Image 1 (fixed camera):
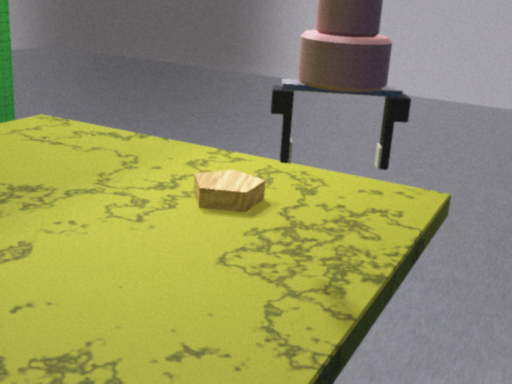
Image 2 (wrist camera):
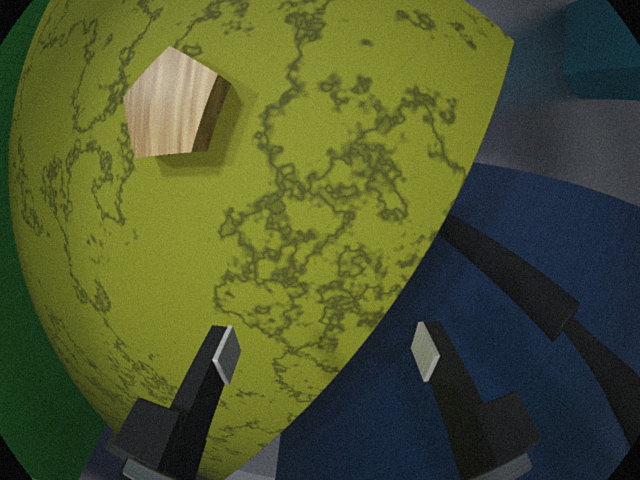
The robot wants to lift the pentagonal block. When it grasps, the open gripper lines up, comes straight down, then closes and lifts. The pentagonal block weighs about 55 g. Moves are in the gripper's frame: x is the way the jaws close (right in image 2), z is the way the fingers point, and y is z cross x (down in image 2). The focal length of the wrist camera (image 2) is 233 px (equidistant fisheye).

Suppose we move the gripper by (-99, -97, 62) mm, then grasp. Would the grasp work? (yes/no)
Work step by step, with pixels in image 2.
Open fingertips: (127, 142) and (215, 118)
Their height above the table: 19 mm
Way in: clear.
The fingers overlap it by 3 mm from their tips.
Width at the pads: 64 mm
Once gripped, the pads press on it about 20° from head-on.
Weight: about 55 g
Center of mass: (171, 105), 18 mm horizontally from the middle of where it's gripped
The pads can hold that.
Answer: yes

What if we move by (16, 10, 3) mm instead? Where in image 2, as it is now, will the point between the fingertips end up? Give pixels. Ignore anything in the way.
(361, 349)

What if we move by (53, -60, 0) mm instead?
(477, 196)

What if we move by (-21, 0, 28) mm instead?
(284, 301)

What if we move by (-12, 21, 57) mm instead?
(307, 300)
